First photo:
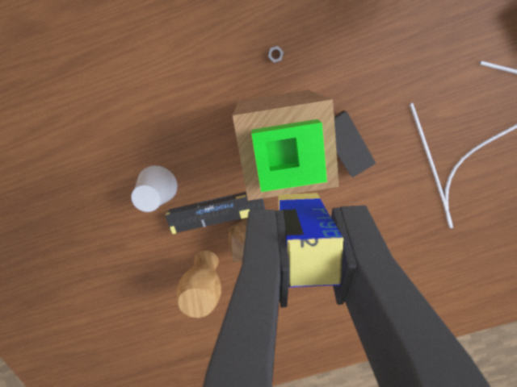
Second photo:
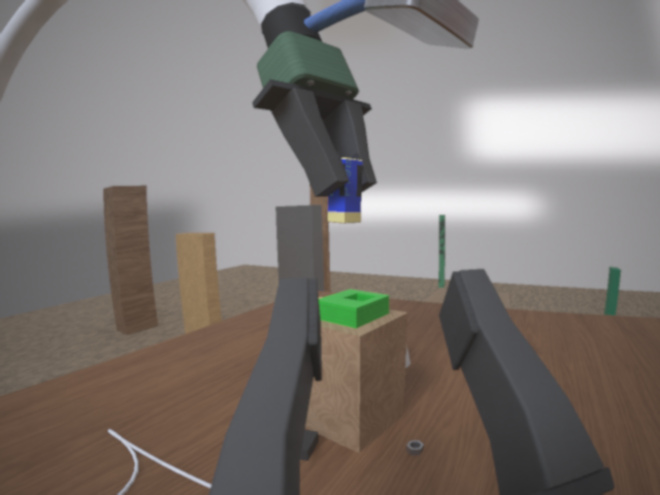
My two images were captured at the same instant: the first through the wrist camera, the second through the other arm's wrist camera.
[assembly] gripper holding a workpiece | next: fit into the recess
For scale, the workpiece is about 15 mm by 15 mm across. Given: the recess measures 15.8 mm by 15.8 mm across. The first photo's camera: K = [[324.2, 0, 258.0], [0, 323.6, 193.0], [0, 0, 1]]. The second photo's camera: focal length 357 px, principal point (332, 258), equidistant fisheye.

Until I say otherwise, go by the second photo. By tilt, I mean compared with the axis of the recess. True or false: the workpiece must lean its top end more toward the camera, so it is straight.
False
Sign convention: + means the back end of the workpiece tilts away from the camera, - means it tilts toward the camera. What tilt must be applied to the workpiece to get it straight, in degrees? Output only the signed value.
+2
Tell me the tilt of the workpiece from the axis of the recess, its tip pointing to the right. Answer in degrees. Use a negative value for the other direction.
-2
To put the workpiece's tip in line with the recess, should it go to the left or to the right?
Right
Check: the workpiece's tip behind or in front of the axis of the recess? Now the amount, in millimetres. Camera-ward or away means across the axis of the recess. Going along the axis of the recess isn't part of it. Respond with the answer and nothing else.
7 mm behind
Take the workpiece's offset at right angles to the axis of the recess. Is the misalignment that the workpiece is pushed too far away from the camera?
Yes
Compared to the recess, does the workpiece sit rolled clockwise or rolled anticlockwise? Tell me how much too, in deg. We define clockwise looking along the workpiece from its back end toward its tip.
6 degrees clockwise
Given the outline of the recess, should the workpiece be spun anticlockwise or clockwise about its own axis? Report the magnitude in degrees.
6 degrees anticlockwise
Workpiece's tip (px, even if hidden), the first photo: (297, 211)
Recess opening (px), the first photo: (283, 154)
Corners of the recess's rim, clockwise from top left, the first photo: (265, 142), (296, 137), (299, 166), (270, 171)
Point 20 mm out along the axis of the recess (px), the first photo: (286, 165)
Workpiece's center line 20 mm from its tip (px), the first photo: (304, 233)
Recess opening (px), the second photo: (359, 297)
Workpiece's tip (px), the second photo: (344, 222)
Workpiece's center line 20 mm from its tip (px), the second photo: (345, 190)
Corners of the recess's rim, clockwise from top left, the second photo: (342, 297), (357, 293), (377, 296), (362, 301)
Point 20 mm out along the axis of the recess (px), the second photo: (359, 265)
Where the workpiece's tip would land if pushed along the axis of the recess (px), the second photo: (345, 294)
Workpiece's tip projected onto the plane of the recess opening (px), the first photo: (286, 174)
